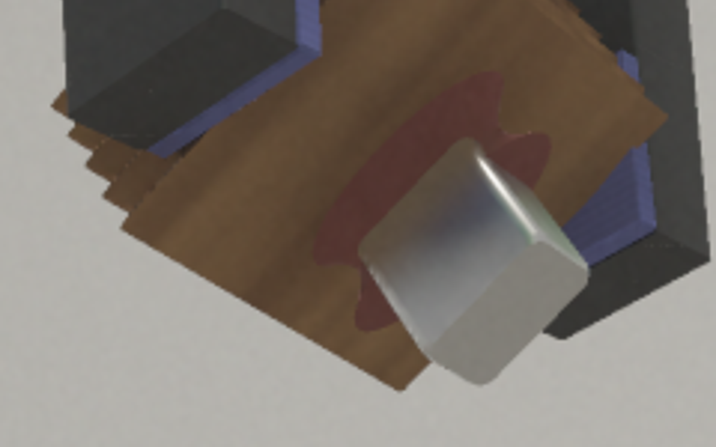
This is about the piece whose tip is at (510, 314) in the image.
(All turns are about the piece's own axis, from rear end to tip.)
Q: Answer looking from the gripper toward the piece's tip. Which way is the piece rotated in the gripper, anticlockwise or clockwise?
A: anticlockwise
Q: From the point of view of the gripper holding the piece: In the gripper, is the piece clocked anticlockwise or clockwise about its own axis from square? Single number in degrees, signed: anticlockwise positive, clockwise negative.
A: 8
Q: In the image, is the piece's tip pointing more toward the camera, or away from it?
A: toward
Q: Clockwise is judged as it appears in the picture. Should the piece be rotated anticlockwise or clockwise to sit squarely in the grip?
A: anticlockwise
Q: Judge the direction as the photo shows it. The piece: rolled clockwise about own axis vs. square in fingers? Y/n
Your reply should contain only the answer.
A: yes
